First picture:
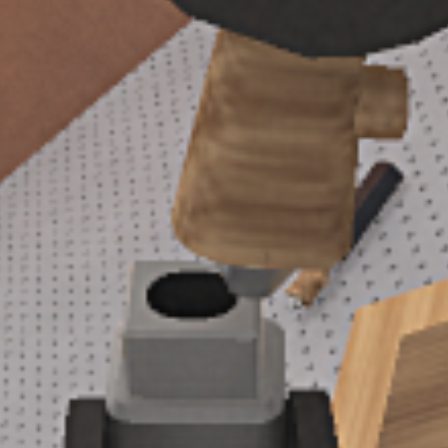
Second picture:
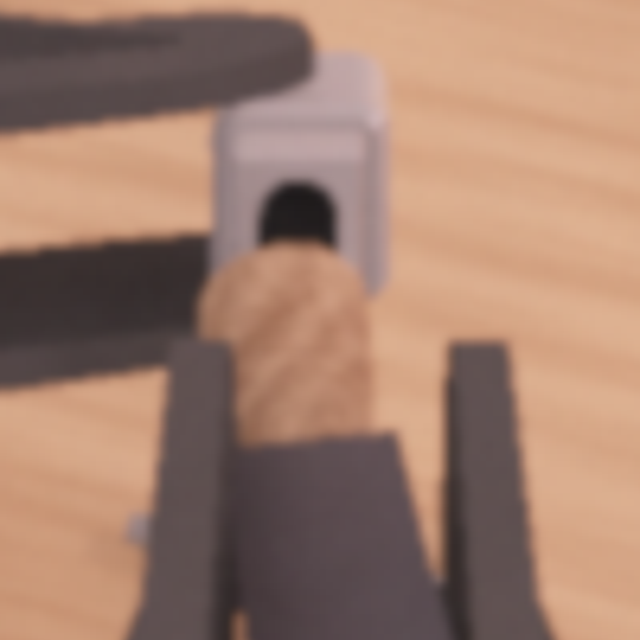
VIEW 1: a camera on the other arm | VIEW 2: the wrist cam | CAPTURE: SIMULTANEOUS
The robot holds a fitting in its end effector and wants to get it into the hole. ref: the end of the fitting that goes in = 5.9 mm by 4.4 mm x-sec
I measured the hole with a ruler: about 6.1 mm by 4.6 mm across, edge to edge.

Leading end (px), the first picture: (251, 288)
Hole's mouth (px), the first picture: (192, 294)
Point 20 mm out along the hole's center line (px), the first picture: (178, 28)
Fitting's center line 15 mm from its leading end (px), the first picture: (285, 80)
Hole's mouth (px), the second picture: (298, 232)
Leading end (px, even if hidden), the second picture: (281, 307)
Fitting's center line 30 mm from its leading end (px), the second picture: (329, 587)
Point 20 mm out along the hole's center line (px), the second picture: (291, 336)
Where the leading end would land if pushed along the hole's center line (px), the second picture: (282, 299)
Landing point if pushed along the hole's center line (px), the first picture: (251, 305)

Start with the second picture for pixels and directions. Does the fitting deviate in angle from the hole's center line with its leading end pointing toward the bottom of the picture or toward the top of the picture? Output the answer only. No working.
Up

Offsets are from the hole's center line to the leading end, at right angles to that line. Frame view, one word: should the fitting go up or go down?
up

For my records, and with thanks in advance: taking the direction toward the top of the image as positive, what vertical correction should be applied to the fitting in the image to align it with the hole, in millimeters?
+3.8 mm

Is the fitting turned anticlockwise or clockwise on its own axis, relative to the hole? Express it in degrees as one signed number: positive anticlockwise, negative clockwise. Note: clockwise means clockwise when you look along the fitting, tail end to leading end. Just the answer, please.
4.5

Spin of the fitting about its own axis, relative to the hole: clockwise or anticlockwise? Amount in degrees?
Anticlockwise, 4.5°

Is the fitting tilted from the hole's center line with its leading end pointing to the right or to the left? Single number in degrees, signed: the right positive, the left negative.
-5.2

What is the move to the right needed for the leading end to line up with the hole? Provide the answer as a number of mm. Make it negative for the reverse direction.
0.9

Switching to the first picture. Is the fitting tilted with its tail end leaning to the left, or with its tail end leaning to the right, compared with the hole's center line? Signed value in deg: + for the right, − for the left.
8.4

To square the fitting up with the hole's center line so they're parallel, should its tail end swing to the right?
No
